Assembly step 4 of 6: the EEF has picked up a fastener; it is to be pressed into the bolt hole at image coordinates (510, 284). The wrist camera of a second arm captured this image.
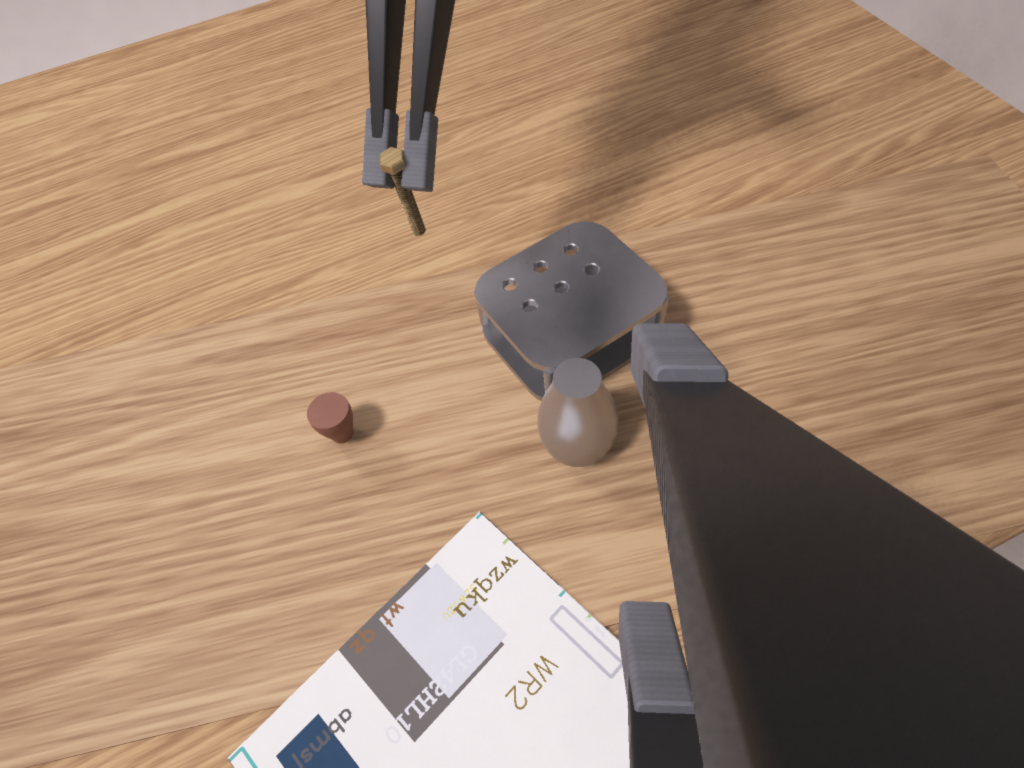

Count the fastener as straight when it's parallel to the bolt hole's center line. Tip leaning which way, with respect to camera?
Away from the camera.
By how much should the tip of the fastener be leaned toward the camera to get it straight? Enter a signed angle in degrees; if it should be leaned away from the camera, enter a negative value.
6°
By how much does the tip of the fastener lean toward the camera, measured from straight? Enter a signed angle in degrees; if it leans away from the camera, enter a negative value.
-6°
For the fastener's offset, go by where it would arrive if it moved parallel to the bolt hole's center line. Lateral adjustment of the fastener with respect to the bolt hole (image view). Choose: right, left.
Right
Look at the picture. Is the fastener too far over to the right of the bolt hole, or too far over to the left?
left
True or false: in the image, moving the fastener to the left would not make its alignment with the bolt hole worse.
False
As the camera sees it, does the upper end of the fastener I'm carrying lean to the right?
No
